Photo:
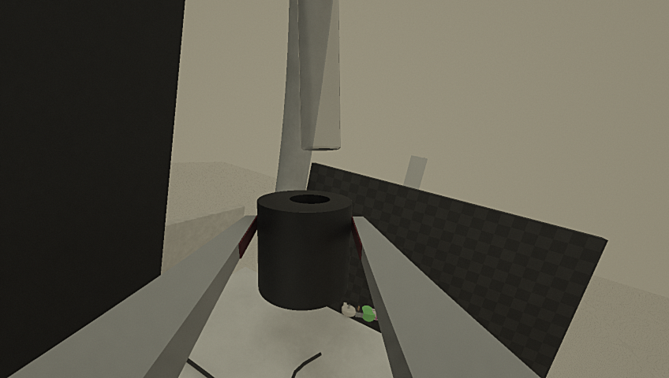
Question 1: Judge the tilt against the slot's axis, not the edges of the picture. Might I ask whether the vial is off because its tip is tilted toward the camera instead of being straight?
Yes

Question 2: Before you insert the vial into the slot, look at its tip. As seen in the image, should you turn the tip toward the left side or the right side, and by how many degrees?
The left side, 3 degrees

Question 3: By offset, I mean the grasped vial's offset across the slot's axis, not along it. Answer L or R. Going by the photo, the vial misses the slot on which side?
R

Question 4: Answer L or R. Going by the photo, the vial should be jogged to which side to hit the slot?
L
